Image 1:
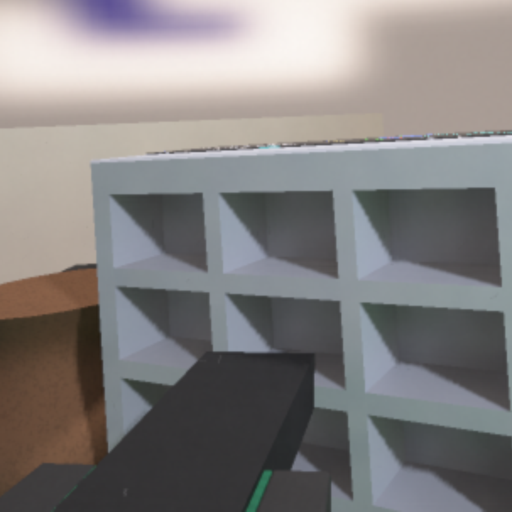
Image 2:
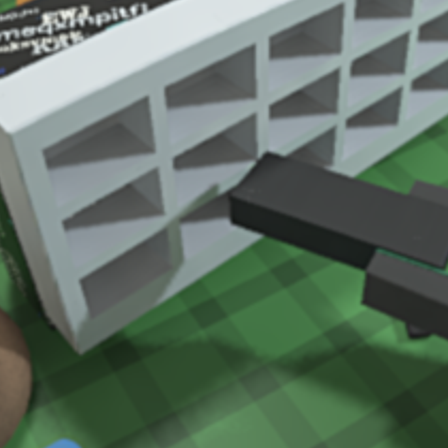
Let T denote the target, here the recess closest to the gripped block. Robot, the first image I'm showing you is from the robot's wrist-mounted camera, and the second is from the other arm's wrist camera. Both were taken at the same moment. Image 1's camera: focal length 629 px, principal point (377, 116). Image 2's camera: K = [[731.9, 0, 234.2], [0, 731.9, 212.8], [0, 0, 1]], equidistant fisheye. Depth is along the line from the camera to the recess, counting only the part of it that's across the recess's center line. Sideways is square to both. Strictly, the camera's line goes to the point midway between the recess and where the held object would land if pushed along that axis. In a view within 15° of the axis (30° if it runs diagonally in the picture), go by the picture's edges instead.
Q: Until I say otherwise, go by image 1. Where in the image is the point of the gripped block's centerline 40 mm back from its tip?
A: (188, 492)
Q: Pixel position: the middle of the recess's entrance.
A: (282, 339)
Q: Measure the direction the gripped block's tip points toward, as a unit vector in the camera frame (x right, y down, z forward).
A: [0.06, 0.03, 1.00]
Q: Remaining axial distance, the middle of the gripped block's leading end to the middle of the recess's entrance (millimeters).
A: 10.4 mm
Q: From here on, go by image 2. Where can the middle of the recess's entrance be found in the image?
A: (217, 159)
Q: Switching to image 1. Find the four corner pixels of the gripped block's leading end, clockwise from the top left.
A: (211, 353), (311, 355), (311, 400), (211, 398)
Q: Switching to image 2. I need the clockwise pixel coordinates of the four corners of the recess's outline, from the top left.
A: (172, 158), (257, 111), (257, 160), (178, 207)
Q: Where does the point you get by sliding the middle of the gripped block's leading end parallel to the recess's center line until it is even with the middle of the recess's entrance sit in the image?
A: (222, 167)
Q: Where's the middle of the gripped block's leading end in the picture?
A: (246, 185)
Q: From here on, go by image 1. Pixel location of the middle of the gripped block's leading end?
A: (261, 377)
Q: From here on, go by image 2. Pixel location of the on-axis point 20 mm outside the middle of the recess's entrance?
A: (265, 196)
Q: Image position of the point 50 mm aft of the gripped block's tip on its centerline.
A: (420, 243)
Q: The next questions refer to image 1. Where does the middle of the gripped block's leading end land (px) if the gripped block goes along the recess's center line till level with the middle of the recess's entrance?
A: (289, 358)
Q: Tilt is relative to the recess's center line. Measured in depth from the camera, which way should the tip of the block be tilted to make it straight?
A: Toward the camera
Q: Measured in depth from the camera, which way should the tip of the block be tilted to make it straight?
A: Toward the camera
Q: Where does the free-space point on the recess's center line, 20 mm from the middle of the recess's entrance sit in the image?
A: (222, 375)
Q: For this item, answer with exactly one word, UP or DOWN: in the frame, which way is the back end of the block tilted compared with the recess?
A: DOWN
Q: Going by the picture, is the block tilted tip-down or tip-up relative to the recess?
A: tip-up
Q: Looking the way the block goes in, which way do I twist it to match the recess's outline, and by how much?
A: Counterclockwise, 3.4°
